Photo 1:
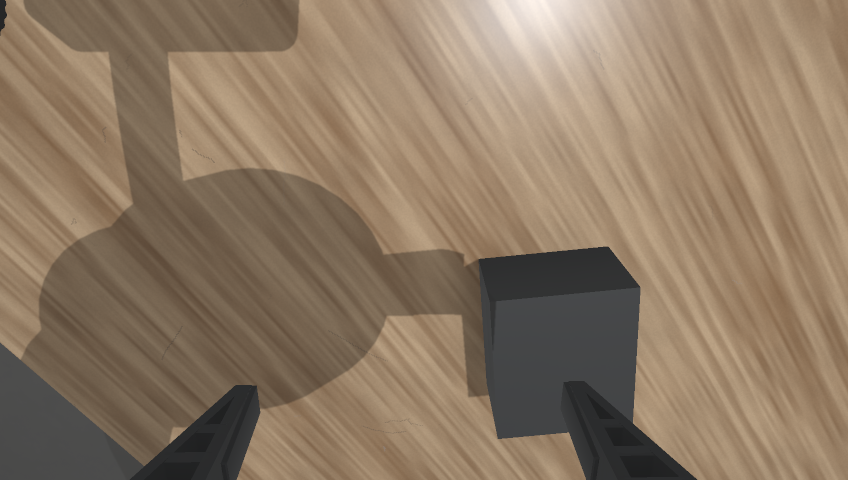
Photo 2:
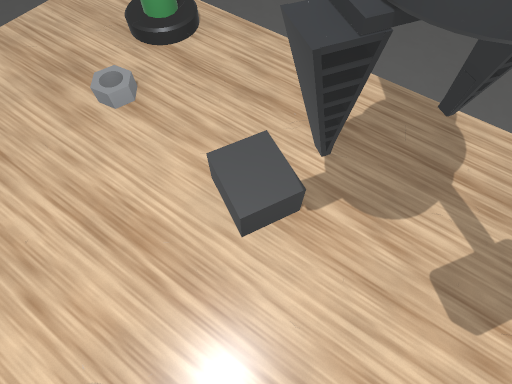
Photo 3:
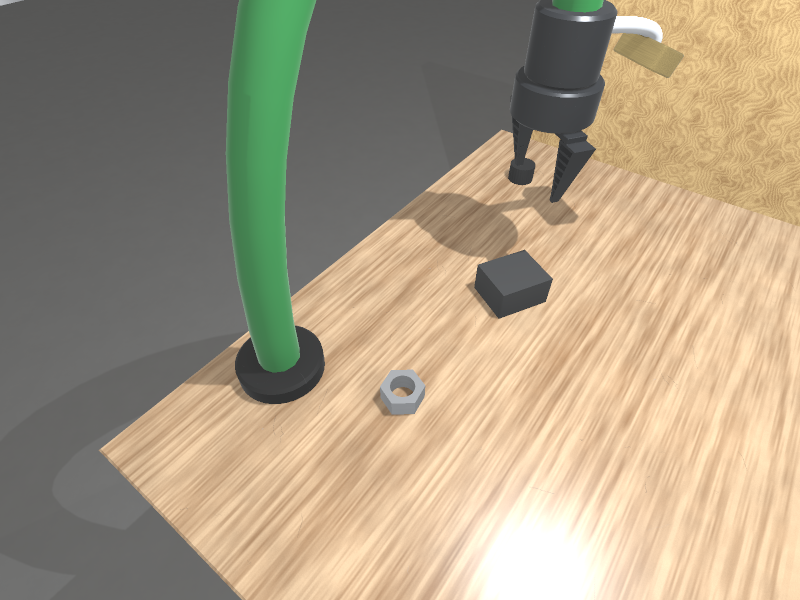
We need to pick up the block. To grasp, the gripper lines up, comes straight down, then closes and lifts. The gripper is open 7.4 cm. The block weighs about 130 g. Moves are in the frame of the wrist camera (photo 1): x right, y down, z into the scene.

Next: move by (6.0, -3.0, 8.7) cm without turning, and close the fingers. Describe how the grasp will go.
A finger catches its edge, and pushes it aside.

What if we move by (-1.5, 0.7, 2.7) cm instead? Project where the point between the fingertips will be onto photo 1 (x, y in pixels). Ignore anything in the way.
(361, 396)

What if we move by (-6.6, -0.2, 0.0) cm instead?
(142, 389)
